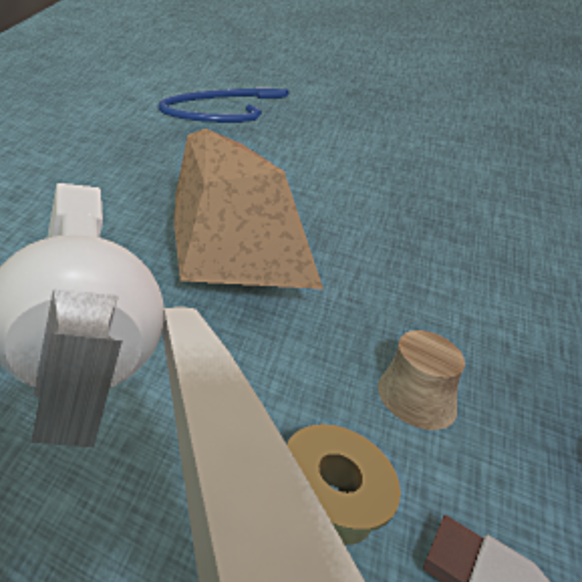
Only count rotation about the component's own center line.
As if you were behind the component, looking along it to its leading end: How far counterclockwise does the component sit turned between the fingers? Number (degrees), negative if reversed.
-9
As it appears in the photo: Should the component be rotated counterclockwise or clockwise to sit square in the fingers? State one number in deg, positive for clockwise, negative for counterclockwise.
-9
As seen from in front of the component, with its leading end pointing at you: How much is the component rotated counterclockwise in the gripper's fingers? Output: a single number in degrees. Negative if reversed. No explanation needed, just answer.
9
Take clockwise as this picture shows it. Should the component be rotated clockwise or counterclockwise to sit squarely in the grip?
counterclockwise
